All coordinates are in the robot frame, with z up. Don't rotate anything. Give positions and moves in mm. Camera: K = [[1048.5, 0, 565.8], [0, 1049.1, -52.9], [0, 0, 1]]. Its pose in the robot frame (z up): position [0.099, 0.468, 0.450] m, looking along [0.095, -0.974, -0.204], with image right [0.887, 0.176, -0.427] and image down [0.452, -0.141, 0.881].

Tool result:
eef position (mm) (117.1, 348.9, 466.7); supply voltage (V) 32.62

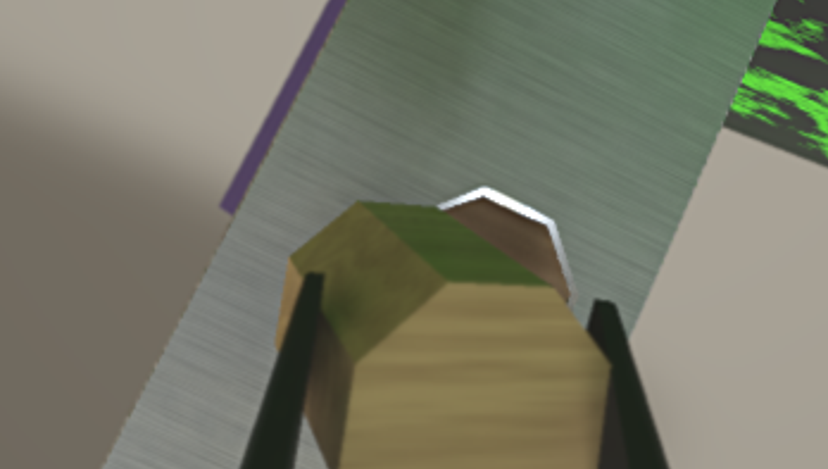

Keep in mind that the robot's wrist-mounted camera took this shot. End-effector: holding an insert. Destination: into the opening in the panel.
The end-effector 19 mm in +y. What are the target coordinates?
(117.1, 367.9, 466.7)

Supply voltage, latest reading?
32.62 V

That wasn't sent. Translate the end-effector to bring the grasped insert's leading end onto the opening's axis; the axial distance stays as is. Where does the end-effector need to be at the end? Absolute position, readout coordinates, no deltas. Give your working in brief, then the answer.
Now at (117.1, 348.9, 466.7)
Move by (13.6, 0.0, -4.4)
x: 117.1 + 13.6 = 130.7
y: 348.9 + 0.0 = 348.9
z: 466.7 - 4.4 = 462.3
Answer: (130.7, 348.9, 462.3)
